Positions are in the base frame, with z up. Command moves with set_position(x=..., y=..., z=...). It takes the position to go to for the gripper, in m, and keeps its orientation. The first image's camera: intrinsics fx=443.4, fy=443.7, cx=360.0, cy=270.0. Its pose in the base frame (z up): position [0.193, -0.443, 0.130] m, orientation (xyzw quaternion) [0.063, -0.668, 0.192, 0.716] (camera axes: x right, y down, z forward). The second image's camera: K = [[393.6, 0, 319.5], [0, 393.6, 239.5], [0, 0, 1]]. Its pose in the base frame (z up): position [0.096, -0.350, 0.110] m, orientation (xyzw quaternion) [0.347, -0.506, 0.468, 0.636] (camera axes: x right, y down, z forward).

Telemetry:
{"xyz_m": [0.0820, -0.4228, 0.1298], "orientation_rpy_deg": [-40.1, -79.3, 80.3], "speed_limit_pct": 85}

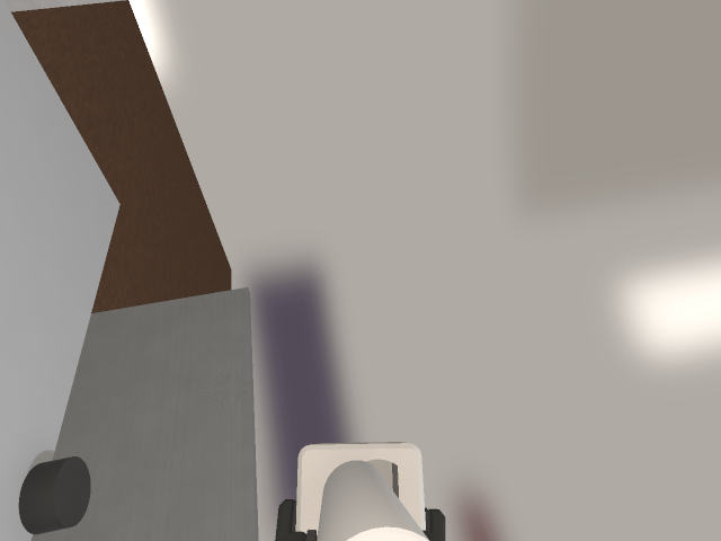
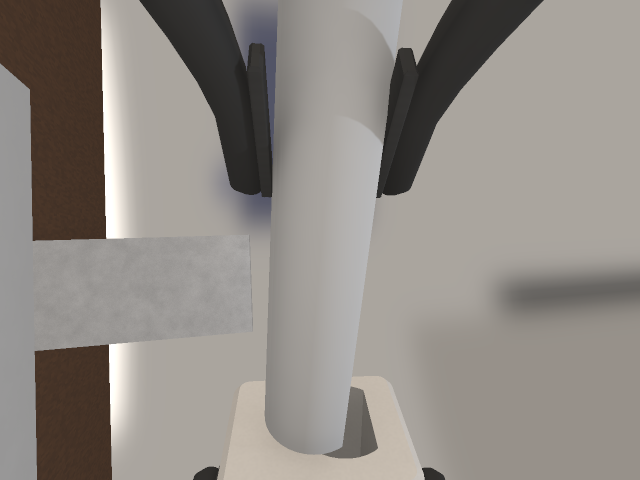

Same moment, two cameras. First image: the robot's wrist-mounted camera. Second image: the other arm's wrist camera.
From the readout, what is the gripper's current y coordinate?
-0.4228

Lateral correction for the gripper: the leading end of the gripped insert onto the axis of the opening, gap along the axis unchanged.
set_position(x=0.0824, y=-0.4212, z=0.1373)

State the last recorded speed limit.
85%
